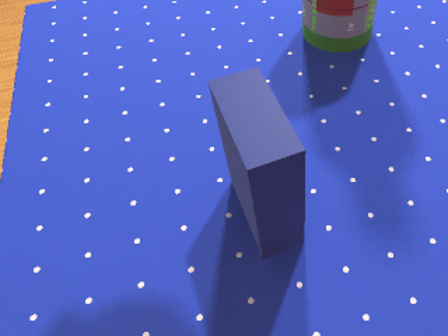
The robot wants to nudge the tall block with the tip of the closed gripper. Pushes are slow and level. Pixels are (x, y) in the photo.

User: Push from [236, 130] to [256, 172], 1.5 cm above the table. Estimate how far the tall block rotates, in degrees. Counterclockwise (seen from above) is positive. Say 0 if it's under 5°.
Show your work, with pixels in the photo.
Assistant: In the photo, it goes mostly down.
The center of mass is at [260, 169]. Projected to the push's height, it's at [264, 197].
The push's line passes through the center of mass.
Pushing down, through the center of mass, slides it with almost no turn.
Answer: 0
